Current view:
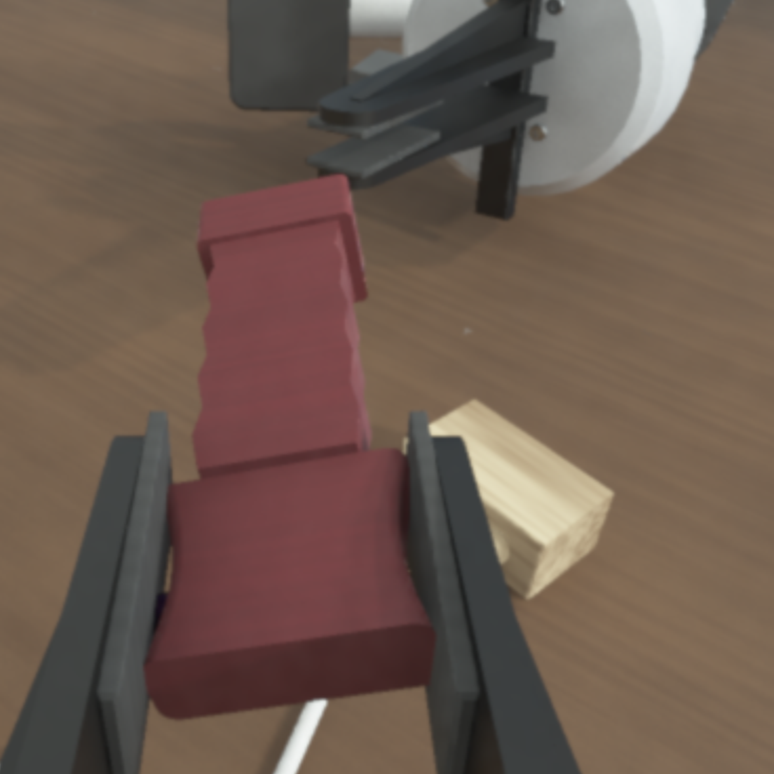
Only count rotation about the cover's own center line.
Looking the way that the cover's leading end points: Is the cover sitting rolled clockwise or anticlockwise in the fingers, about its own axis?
anticlockwise
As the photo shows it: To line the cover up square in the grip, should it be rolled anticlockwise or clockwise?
clockwise
